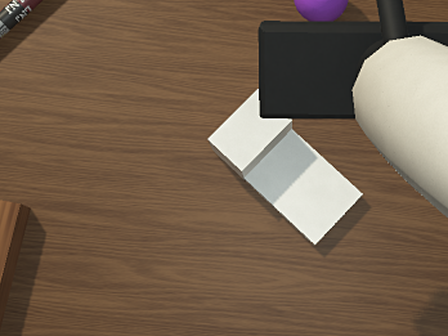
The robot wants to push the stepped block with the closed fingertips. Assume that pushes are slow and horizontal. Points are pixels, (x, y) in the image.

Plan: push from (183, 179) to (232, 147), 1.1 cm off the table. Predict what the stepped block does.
It slides, and turns clockwise by about 15° (seen from above).
